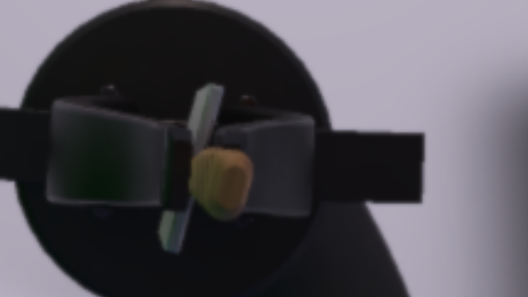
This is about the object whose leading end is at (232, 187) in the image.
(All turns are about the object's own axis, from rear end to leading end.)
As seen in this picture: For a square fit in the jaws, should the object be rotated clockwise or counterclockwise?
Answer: counterclockwise
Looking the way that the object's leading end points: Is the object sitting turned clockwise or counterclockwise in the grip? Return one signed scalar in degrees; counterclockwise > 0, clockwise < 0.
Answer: 12
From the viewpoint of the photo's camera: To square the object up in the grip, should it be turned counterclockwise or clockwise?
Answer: counterclockwise
